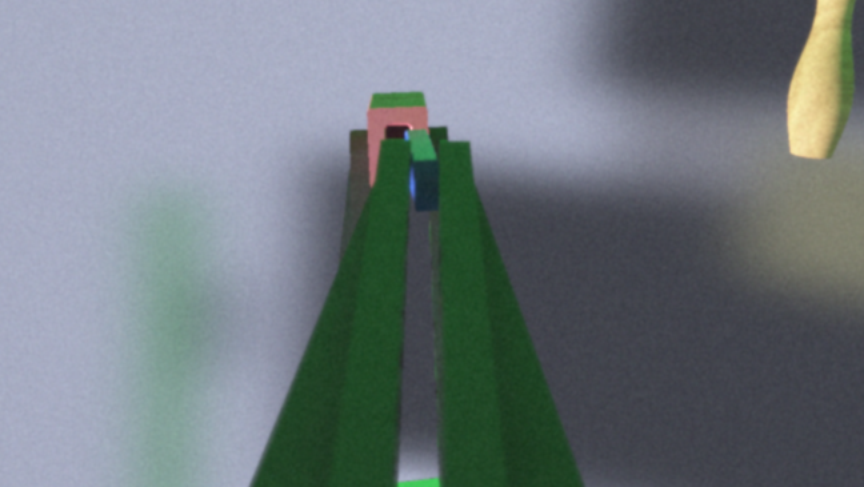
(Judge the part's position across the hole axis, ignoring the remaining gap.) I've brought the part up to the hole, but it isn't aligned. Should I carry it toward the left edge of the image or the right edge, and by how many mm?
The left edge, 3 mm
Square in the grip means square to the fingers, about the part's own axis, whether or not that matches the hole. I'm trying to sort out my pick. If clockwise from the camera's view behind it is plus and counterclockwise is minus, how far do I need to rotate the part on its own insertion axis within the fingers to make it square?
4°
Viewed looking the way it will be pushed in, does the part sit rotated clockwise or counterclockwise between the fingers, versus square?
counterclockwise
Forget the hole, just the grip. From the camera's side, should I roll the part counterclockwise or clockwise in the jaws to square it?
clockwise
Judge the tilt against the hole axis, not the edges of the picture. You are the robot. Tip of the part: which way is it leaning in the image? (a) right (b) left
b
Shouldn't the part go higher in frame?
No
